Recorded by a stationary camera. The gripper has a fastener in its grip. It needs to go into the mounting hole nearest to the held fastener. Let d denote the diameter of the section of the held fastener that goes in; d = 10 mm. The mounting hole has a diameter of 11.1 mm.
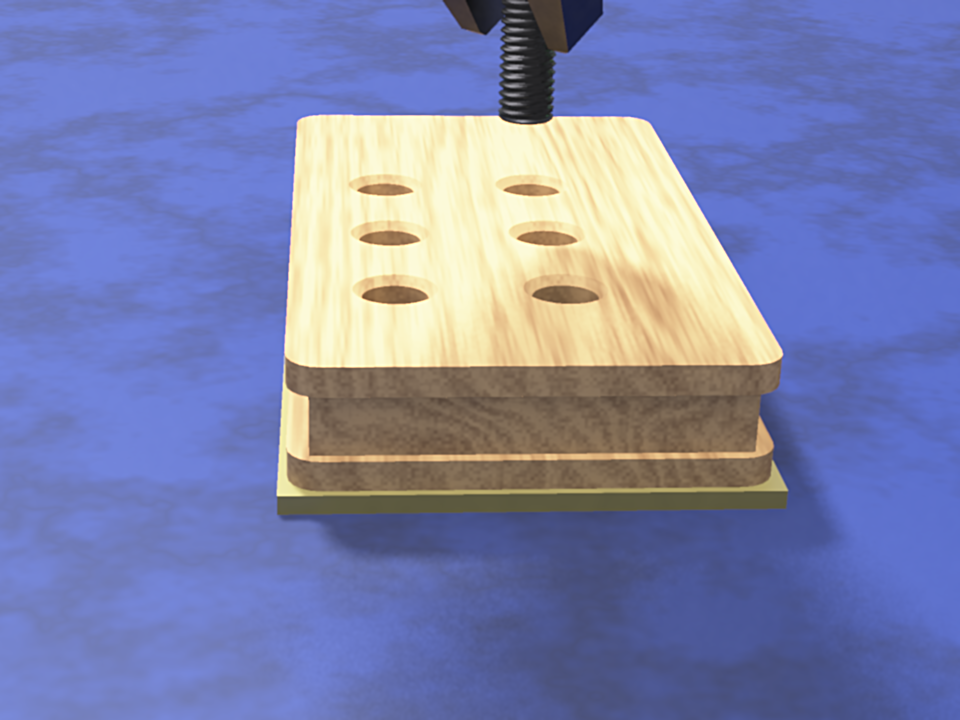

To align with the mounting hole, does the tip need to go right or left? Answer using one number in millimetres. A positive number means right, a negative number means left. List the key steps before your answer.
Tip at (525, 118), mounting hole at (547, 232)
Gap along the axis ≈ 20.9 mm
Pushed straight in, it lands at (521, 230)
Its miss has a component of 26.0 px left
Scale that way ≈ 5.56 px/mm
Offset = 26.0 / 5.56 = 4.7 mm
So: 4.7
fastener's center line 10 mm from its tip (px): (527, 62)
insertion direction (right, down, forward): [-0.03, 0.92, 0.39]
